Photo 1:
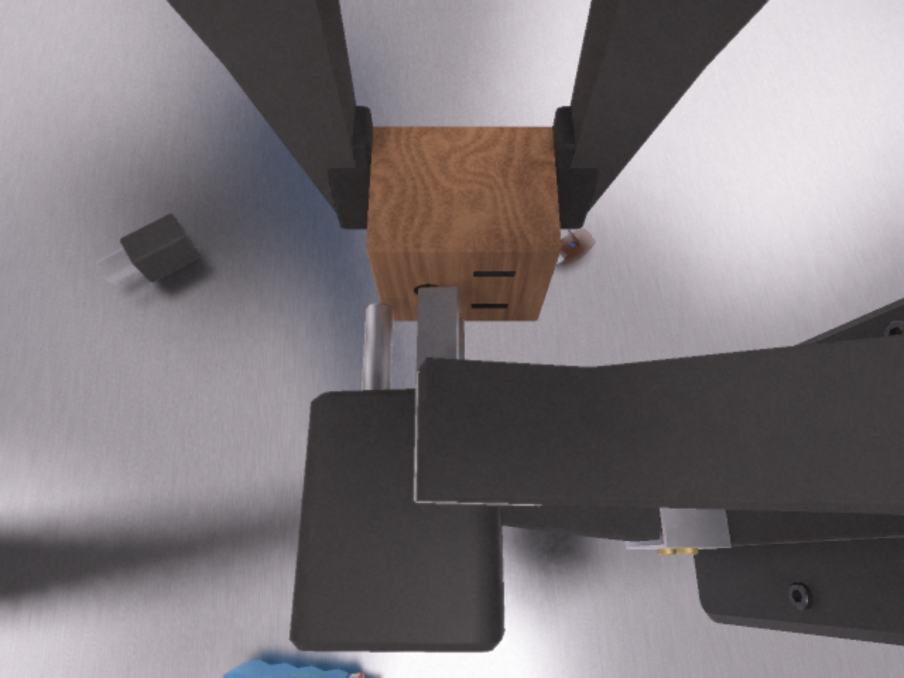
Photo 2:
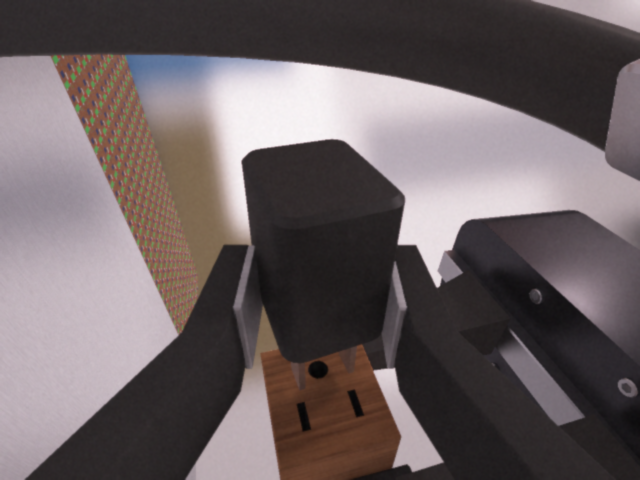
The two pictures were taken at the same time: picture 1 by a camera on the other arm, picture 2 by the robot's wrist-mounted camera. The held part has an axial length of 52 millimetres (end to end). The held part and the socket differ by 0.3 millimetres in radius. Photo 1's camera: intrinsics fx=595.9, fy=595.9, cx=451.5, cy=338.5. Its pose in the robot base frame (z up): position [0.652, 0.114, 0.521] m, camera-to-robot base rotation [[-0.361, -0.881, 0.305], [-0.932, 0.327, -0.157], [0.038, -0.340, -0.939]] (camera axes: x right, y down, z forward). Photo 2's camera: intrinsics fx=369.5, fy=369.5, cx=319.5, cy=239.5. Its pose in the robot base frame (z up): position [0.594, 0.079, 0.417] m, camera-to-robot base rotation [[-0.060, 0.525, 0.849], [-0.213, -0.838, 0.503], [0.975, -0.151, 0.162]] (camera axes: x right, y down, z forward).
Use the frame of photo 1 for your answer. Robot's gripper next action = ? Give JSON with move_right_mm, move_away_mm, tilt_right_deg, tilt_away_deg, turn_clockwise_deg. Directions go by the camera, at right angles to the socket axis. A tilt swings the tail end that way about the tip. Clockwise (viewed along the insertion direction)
{"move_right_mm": 8.5, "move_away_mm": -0.3, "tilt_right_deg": 0, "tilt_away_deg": 0, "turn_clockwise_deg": 6}
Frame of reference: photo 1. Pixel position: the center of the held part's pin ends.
(413, 305)
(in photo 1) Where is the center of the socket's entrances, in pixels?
(462, 290)
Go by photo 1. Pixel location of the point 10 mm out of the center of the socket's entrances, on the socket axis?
(462, 344)
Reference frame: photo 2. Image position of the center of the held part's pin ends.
(315, 354)
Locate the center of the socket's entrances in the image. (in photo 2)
(324, 389)
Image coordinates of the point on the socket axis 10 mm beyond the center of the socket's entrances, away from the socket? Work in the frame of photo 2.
(324, 365)
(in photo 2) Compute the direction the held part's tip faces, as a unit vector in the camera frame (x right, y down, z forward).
[-0.01, 0.80, 0.60]
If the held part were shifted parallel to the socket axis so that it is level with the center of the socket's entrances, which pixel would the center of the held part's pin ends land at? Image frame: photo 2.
(315, 361)
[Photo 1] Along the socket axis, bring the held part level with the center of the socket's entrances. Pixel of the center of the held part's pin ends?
(413, 291)
